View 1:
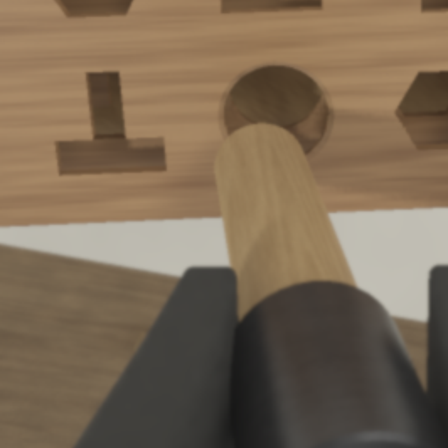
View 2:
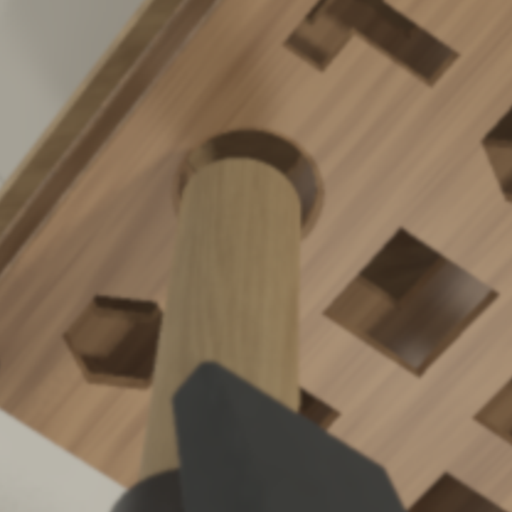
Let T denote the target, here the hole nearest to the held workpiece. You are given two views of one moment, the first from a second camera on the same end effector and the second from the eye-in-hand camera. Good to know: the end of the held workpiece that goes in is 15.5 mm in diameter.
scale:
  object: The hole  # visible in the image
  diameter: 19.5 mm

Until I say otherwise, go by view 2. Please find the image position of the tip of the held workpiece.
(240, 209)
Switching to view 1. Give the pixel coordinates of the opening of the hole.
(276, 117)
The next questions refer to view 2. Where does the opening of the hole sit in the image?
(247, 195)
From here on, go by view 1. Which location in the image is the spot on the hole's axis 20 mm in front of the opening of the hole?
(276, 159)
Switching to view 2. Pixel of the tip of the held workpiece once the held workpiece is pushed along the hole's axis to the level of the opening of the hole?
(237, 164)
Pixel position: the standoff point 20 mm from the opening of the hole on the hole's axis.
(252, 268)
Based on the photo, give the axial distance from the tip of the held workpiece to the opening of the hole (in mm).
13
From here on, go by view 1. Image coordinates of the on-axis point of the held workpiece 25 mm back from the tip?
(278, 232)
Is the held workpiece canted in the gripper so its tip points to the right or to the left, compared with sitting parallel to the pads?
left
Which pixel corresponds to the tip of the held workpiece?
(259, 165)
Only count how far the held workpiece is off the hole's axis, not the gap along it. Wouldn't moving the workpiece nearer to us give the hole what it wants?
Yes
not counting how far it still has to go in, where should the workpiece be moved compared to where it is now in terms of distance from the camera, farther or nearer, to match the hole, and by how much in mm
nearer, 4 mm
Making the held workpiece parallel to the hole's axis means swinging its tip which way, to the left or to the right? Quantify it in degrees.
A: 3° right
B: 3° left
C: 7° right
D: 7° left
C
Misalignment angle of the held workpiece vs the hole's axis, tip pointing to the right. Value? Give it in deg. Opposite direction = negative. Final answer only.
-7
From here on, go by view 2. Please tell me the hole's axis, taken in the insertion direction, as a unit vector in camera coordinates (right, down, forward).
[0.09, -0.34, 0.94]
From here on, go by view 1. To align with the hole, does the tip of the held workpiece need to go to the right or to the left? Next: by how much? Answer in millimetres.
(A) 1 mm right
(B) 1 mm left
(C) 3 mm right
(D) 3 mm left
C
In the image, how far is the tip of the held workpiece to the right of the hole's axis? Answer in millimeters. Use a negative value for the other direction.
-3
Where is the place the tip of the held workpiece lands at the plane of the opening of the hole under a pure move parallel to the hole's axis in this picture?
(261, 137)
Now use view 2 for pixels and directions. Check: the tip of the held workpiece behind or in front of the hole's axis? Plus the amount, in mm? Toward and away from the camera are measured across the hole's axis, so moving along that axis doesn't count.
5 mm in front
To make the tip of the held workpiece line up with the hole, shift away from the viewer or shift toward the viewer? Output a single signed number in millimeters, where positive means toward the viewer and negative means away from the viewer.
-5
